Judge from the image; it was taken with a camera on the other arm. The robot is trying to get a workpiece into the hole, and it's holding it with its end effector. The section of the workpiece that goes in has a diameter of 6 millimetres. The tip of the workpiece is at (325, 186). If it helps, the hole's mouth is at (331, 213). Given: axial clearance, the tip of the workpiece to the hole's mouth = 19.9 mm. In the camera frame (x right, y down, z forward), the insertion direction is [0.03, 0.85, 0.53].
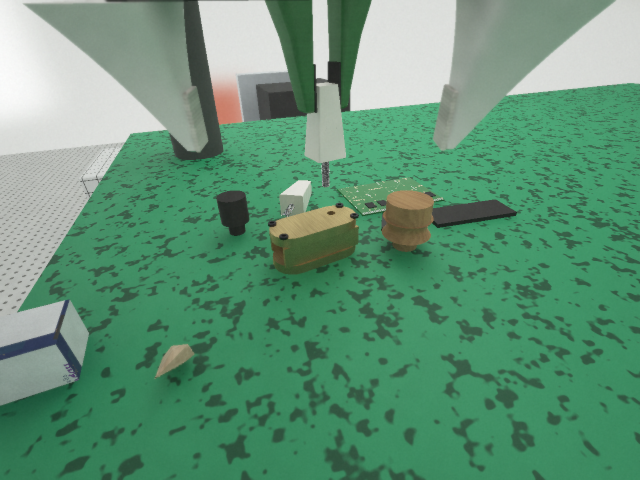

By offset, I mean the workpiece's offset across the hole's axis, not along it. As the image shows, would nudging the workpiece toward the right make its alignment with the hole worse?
No
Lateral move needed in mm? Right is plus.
3.8 mm
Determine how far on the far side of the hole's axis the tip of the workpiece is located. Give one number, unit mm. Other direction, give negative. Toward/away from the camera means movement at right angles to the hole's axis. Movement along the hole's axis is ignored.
7.7
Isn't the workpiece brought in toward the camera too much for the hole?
No
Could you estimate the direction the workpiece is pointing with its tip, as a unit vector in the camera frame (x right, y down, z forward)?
[0.03, 0.85, 0.53]
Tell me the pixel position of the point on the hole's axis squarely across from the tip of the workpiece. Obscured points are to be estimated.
(330, 189)
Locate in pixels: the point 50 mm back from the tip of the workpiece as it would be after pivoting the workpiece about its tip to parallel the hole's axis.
(324, 119)
